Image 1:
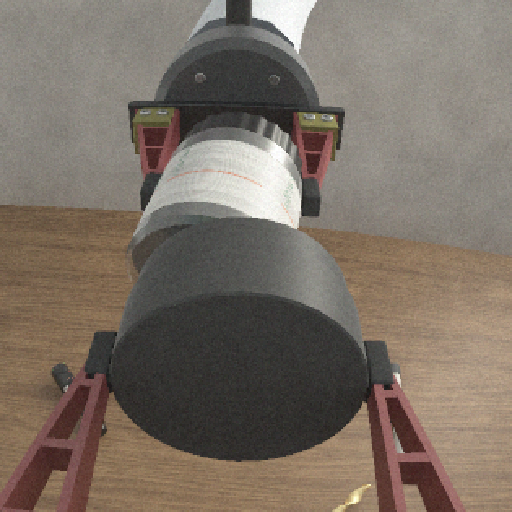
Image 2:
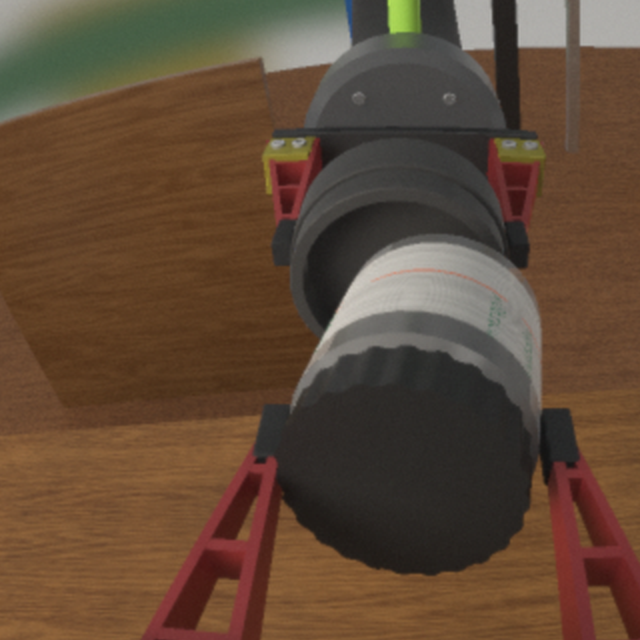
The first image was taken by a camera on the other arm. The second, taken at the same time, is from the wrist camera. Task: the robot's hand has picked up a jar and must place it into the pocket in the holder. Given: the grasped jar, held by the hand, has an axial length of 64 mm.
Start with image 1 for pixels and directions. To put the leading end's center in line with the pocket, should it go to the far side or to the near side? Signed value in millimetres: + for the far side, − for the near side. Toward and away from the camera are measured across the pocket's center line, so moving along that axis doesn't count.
-3.0

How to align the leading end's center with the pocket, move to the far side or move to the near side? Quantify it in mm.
3.0 mm to the near side

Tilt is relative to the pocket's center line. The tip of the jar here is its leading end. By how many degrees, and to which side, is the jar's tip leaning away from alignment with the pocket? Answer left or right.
8 degrees, left

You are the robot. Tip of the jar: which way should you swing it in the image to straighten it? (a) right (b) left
a

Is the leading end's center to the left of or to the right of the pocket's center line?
Left

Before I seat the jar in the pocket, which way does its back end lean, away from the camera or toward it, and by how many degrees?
Toward the camera, by 8 degrees.

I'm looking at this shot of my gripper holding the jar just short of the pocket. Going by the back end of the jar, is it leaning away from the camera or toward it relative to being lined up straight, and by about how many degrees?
Toward the camera, 8°

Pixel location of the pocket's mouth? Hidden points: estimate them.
[241, 306]

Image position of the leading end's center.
[203, 283]

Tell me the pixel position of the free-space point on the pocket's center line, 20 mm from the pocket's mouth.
[243, 263]

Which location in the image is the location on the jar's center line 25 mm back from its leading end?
[219, 230]

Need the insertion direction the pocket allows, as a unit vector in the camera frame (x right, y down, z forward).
[-0.06, 0.70, -0.71]

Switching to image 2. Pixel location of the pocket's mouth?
[398, 287]

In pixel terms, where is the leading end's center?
[443, 321]

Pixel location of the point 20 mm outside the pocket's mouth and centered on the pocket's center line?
[396, 332]

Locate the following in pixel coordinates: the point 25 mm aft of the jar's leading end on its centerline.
[429, 374]

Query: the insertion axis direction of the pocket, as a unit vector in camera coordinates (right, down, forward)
[0.05, -0.72, 0.69]

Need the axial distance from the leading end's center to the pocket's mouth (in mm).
12.3

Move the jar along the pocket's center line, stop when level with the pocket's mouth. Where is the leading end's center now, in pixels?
[441, 294]

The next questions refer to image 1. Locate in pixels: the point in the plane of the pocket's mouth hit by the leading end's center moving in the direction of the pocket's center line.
[199, 311]

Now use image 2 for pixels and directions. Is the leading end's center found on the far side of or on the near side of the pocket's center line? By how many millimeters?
2.5 mm to the far side
